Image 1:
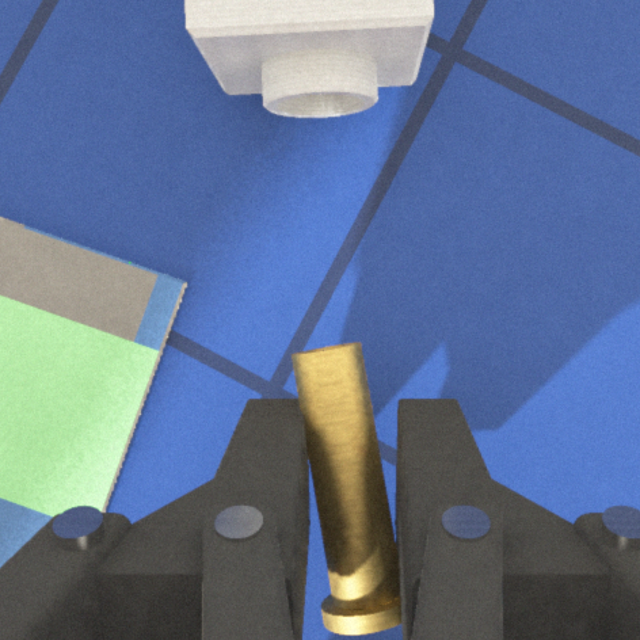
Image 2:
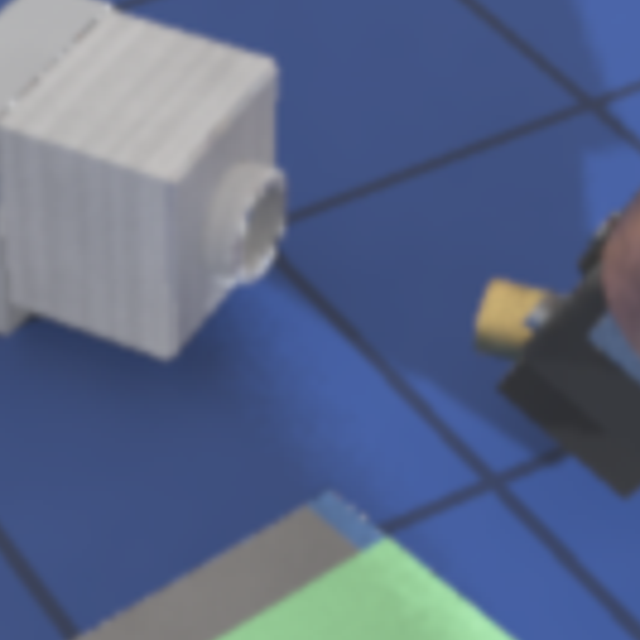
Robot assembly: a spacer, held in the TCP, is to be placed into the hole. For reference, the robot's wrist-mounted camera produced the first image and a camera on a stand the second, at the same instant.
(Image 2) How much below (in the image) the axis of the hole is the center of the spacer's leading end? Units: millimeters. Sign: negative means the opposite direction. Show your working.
Tip at (485, 315), hole at (263, 229)
Gap along the axis ≈ 29.9 mm
Pushed straight in, it lands at (259, 239)
Its miss has a component of 11.2 px down in the image
Scale that way ≈ 8.42 px/mm
Offset = 11.2 / 8.42 = 1.3 mm
So: 1.3
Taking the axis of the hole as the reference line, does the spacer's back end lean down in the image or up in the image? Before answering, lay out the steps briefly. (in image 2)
Tip at (485, 315)
10 mm back along its center line: (568, 336)
If it were straight, that would be at (565, 342)
The difference has a component of 6.7 px up in the image
At about 8.83 px/mm, that's 6.7 / 8.83 = 0.8 mm
Its back end leans asin(0.8 / 10) = 5° that way, so its tip points down in the image
So: up
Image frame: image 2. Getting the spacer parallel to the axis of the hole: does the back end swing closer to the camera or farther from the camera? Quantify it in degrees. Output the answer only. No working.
5° closer
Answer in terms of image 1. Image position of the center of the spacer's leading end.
(325, 348)
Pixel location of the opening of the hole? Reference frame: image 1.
(320, 105)
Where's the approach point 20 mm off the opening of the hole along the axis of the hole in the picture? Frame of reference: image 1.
(329, 267)
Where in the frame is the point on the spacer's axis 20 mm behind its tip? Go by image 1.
(354, 512)
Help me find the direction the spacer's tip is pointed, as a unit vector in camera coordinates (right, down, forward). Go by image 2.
[-0.92, -0.29, 0.27]
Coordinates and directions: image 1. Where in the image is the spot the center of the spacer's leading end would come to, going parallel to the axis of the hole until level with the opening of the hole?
(313, 107)
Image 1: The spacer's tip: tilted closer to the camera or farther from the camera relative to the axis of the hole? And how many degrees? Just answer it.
0°
